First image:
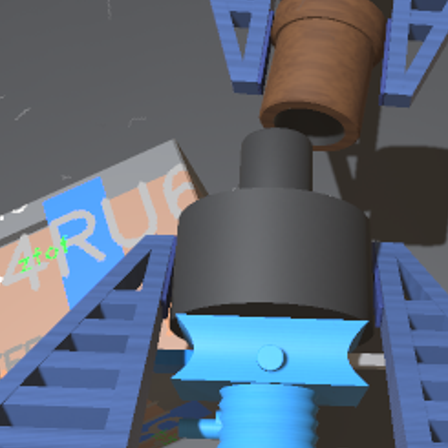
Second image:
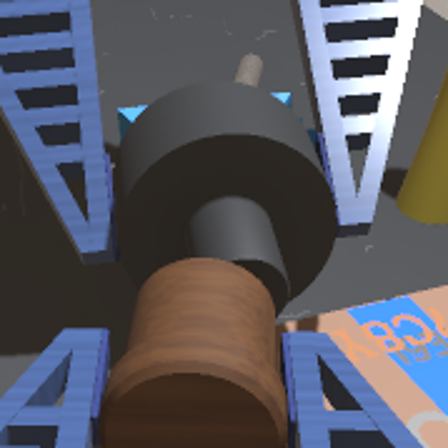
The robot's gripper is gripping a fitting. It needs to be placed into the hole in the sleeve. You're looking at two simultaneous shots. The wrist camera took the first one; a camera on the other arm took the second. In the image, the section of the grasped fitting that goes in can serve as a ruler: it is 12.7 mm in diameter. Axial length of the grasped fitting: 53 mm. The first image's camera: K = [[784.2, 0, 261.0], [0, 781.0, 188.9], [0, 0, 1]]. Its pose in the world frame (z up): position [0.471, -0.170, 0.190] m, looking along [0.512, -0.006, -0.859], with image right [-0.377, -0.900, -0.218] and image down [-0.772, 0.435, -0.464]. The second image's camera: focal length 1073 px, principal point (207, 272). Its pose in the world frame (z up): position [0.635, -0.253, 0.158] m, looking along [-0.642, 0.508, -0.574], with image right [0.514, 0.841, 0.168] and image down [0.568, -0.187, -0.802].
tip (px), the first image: (277, 144)
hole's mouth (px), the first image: (309, 127)
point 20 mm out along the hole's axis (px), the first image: (287, 229)
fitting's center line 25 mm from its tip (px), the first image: (272, 278)
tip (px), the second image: (243, 296)
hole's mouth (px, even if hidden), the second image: (205, 315)
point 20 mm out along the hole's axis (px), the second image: (213, 235)
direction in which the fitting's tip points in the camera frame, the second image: [0.11, 0.55, -0.83]
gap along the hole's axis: 0.44 cm
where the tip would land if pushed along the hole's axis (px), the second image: (242, 316)
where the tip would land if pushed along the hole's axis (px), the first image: (282, 123)
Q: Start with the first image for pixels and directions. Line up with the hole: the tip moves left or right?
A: right
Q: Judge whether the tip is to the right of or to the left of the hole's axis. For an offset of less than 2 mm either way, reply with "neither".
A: left
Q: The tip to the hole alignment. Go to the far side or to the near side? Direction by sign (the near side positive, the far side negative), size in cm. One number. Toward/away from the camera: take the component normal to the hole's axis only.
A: 0.05
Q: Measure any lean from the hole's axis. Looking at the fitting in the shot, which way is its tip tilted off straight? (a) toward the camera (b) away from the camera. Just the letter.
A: b
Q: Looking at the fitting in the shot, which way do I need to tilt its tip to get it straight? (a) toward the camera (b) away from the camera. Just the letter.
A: a
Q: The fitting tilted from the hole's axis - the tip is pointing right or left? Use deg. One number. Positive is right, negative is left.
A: -10
